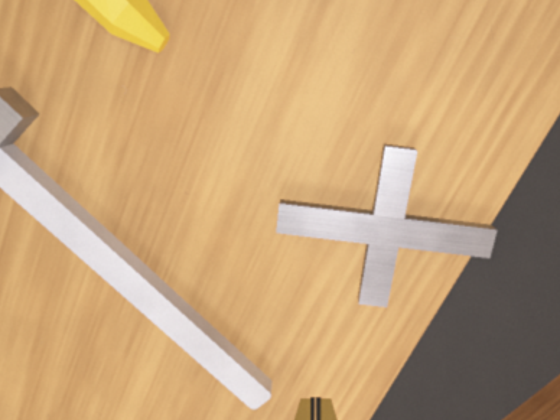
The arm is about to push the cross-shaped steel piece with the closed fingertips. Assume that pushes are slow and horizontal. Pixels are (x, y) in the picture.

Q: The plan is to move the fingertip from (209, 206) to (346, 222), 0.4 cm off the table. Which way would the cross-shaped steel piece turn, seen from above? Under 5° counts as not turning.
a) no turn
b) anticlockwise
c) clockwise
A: a
